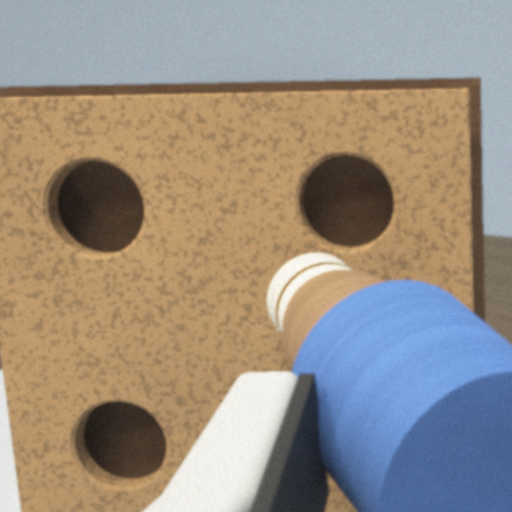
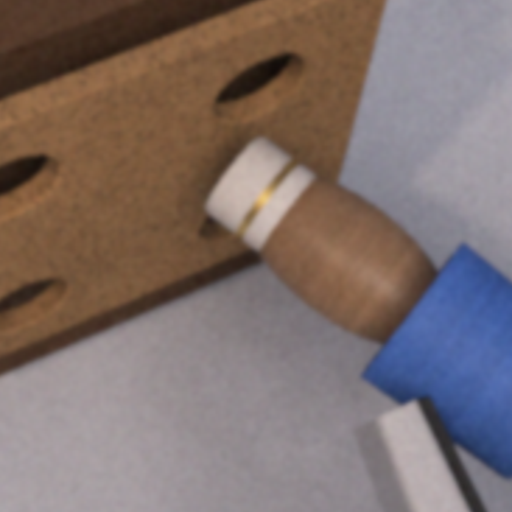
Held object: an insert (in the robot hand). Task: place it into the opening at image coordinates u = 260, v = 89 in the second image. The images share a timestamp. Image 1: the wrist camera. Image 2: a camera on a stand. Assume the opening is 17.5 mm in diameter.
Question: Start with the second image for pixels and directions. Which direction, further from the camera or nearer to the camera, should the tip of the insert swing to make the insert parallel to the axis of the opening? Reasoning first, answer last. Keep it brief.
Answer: If it were straight, the insert would be seen about 66° from end-on
It's seen about 83° from end-on
Its back end leans 83 - 66 = 17° further from the camera, so its tip points nearer to the camera
So: further
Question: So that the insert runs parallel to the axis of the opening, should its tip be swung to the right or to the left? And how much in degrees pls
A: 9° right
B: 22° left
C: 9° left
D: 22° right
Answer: D
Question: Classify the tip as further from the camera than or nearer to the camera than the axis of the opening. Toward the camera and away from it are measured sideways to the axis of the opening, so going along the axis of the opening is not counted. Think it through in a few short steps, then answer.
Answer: Tip at x=233, y=172, opening at x=260, y=89
Gap along the axis ≈ 4.7 mm
Pushed straight in, it lands at x=221, y=151
Its miss has a component of 33.1 px further from the camera
Scale that way ≈ 2.5 px/mm
Offset = 33.1 / 2.5 = 13.2 mm
So: further
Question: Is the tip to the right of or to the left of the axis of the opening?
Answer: left
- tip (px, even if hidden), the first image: x=312, y=296
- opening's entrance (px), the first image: x=346, y=203
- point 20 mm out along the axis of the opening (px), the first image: x=329, y=214
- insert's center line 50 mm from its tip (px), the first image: x=426, y=415
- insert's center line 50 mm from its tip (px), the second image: x=469, y=353
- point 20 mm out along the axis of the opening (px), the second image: x=318, y=183
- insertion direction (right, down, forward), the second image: [-0.42, -0.76, 0.50]
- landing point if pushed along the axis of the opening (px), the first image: x=316, y=290
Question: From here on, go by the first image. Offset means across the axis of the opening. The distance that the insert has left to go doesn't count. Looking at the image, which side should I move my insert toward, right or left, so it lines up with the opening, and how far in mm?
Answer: Right, 6.0 mm
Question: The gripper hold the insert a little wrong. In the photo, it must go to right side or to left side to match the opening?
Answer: Right side
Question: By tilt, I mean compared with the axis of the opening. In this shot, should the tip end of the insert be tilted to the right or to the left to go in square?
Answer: It should be tilted to the right.
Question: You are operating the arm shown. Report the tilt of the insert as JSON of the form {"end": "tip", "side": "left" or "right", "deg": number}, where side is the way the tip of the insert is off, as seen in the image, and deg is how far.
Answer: {"end": "tip", "side": "left", "deg": 26}
